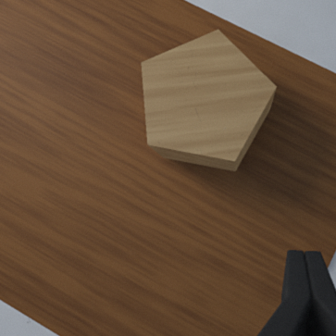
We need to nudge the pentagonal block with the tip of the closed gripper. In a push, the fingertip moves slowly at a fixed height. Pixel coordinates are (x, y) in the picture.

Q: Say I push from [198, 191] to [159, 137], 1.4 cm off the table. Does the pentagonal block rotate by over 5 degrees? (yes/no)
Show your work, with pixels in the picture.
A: In the picture, it goes mostly up.
The center of mass is at [206, 106].
The push's line passes left of the center of mass.
Pushing up, left of the center of mass, turns it clockwise.
Answer: yes
